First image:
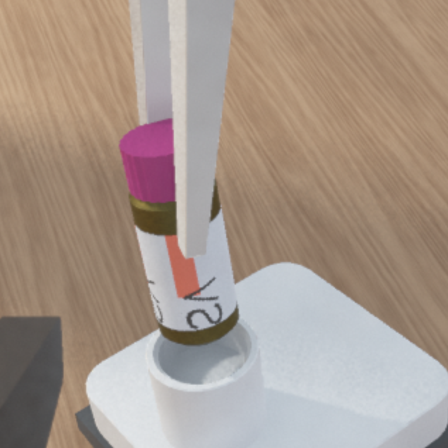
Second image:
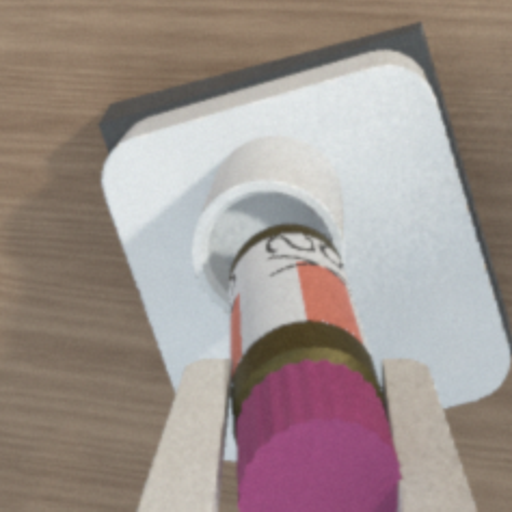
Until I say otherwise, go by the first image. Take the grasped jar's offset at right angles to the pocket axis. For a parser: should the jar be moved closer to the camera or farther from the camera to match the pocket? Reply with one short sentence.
It should be moved closer to the camera.
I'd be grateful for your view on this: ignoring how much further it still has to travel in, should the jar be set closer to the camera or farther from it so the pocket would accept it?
closer
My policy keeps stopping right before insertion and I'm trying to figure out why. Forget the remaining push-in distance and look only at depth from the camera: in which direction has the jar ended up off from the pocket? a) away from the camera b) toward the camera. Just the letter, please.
a
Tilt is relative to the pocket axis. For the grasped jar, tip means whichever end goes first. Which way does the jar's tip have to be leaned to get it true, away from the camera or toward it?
Away
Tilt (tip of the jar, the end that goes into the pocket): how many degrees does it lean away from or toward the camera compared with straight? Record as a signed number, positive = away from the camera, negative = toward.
-8°
